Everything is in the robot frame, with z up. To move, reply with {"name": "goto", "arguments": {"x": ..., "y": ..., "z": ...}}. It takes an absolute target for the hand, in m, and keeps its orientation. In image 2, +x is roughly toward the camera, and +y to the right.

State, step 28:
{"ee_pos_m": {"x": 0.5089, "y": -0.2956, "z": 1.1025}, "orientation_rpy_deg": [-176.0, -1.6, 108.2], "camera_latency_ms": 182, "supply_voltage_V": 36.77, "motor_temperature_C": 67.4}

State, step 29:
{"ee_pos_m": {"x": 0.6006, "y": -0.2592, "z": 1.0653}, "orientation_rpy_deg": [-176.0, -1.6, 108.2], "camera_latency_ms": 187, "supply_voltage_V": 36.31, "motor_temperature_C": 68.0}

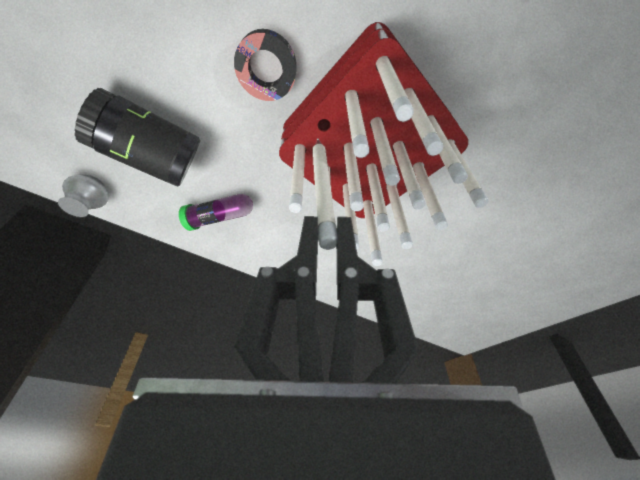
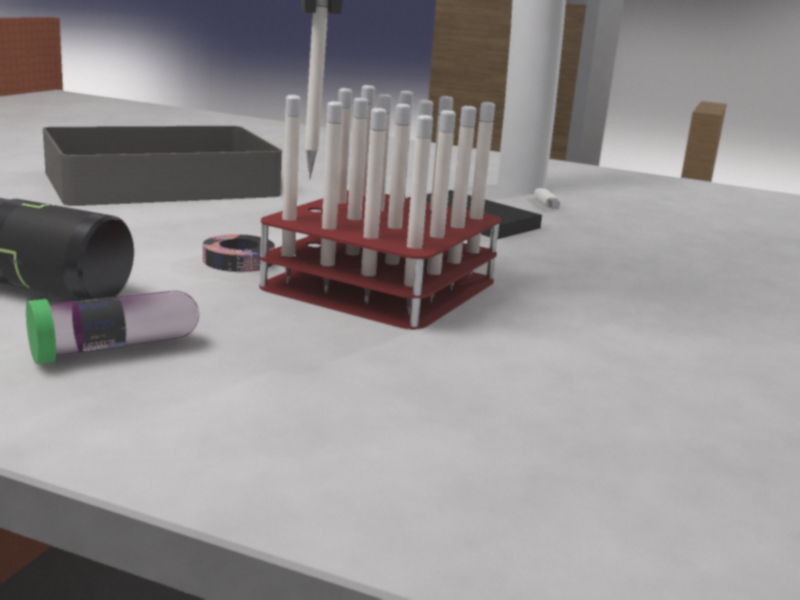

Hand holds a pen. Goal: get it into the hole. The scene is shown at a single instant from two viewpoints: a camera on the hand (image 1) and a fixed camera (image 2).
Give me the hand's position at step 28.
{"x": 0.5089, "y": -0.2956, "z": 1.1025}
